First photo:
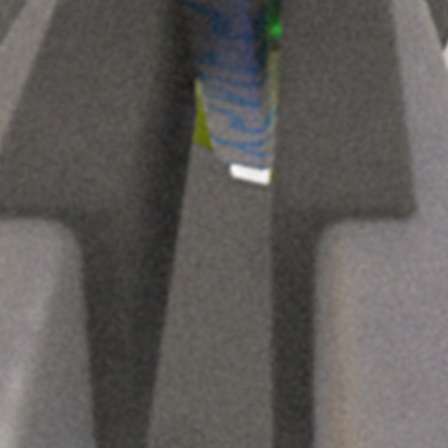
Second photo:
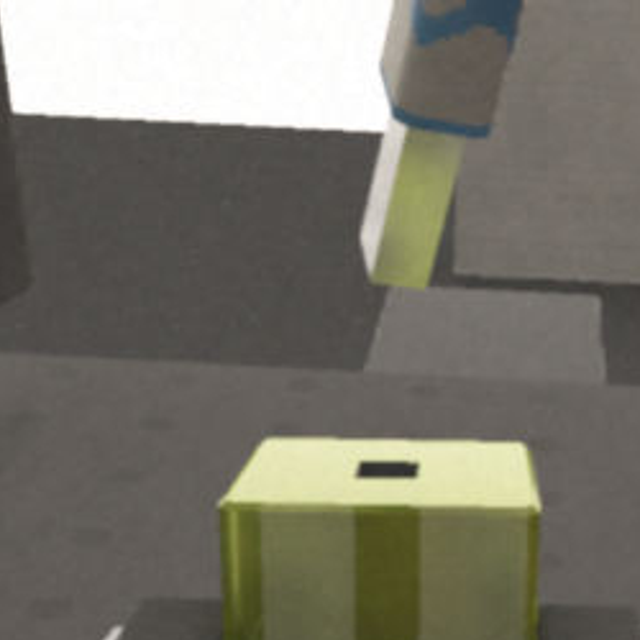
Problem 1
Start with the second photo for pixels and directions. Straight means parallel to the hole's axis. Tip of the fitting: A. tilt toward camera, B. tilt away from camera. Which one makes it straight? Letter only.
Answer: A
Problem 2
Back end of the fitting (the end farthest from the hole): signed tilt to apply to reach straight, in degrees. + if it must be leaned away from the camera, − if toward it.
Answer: 26°
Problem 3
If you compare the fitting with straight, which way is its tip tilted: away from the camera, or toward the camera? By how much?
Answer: Away from the camera, 26 degrees
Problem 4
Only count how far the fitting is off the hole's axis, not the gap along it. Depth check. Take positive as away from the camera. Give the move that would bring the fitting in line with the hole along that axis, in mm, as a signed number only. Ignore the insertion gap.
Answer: -5
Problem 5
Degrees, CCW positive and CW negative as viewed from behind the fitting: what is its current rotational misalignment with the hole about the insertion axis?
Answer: 14°
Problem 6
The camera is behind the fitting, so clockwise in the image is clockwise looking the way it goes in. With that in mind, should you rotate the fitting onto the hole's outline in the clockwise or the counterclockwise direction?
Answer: Rotate it in the clockwise direction.
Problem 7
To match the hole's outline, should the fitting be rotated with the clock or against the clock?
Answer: with
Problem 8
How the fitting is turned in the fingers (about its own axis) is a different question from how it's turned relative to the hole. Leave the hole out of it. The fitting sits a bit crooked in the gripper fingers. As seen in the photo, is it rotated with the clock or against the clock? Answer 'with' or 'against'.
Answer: with
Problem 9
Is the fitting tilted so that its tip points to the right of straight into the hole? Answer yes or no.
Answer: no
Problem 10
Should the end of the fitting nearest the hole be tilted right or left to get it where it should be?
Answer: right
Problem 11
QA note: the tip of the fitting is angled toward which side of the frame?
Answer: Left
